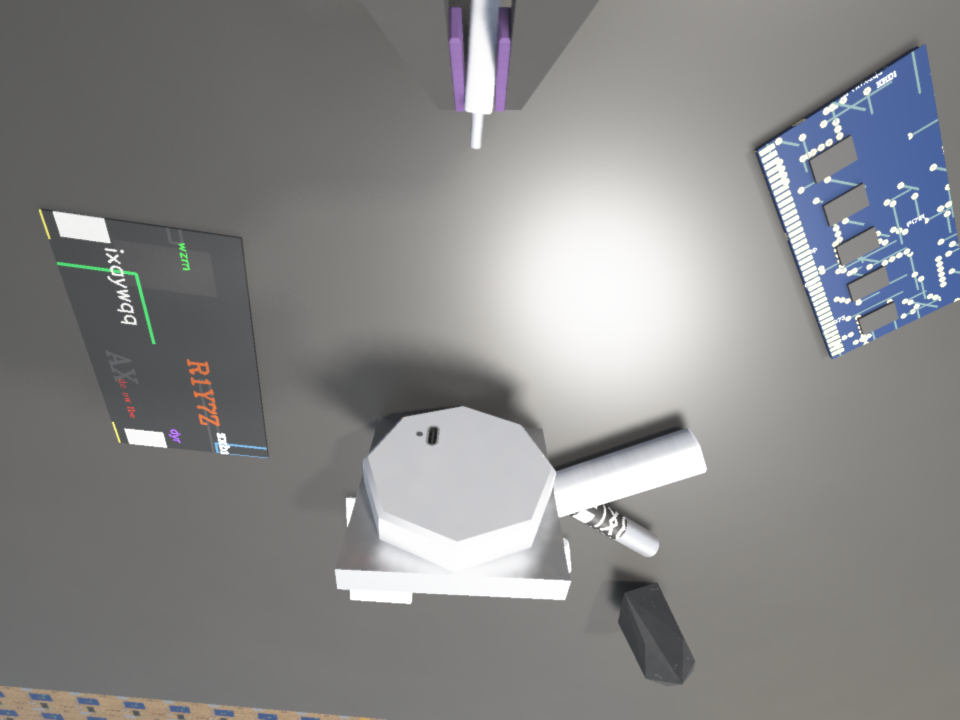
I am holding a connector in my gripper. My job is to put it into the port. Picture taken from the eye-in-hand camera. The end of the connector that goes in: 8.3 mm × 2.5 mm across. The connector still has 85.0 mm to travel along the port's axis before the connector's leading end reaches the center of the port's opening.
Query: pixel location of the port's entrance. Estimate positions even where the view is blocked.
[432, 435]
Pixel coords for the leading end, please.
[475, 146]
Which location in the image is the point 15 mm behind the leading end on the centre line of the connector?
[481, 66]
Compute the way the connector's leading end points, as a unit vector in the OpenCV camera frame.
[-0.09, 0.85, 0.52]
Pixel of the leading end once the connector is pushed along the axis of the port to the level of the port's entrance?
[453, 438]
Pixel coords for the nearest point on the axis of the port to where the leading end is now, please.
[446, 143]
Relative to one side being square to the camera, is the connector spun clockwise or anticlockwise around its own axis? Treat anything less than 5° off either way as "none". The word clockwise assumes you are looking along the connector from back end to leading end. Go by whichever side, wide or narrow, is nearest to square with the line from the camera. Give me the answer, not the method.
none
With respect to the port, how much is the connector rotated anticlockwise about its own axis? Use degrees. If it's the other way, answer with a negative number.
0
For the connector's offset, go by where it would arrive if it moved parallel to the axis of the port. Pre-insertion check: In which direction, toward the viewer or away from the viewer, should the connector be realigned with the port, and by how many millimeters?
Away from the viewer, 0.9 mm
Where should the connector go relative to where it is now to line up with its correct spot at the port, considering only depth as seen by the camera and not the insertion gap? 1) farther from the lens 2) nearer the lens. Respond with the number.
1
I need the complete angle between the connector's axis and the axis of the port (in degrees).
0
